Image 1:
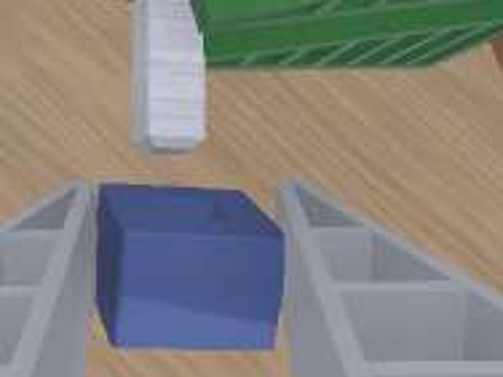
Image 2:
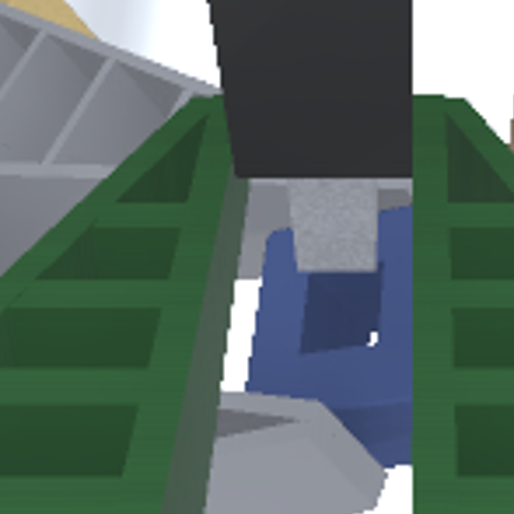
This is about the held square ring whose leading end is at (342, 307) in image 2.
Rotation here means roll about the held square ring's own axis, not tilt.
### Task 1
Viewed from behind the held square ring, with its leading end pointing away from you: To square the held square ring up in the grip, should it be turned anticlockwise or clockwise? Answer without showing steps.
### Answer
anticlockwise
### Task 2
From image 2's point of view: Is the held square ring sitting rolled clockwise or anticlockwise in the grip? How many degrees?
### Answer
anticlockwise, 14°
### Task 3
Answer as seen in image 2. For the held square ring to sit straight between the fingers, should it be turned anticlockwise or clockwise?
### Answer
clockwise
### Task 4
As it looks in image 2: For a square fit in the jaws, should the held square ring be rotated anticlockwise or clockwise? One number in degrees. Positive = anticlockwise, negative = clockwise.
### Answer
-14
